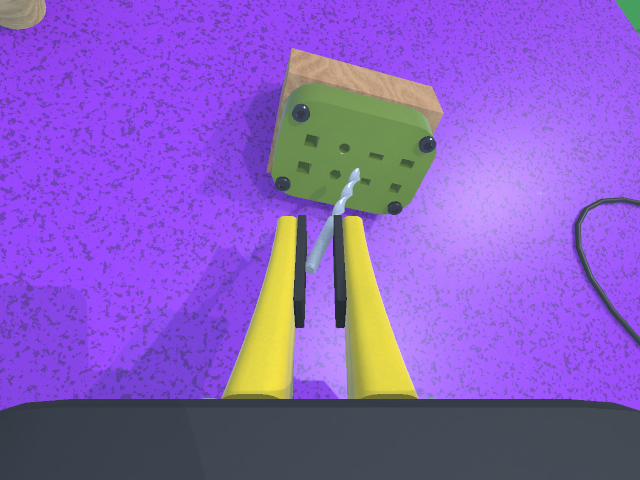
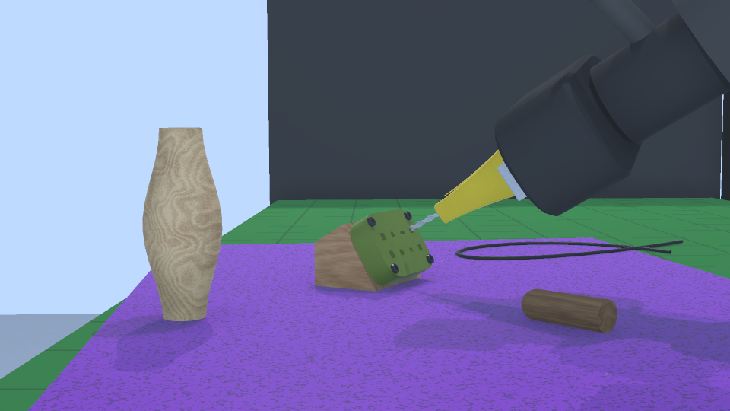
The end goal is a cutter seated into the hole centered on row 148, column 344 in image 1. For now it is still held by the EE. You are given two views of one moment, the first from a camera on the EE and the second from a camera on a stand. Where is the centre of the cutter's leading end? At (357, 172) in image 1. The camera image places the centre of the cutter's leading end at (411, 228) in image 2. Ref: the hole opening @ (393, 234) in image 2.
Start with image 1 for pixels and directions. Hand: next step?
Tilt the cutter's rear end 18.9° right and 3.3° farther from the camera, pivoting on its leading end. Shift the cutter 4.0 mm left and 3.6 mm closer to the camera. Then push it straight in.
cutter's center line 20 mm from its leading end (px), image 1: (341, 205)
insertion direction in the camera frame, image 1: [0.00, -0.70, 0.72]
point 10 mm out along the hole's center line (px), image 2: (405, 226)
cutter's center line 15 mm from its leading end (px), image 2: (426, 219)
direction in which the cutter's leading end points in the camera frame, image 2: [-0.58, 0.36, 0.73]
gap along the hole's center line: 10.4 mm
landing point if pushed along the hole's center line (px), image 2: (398, 236)
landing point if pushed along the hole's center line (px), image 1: (355, 156)
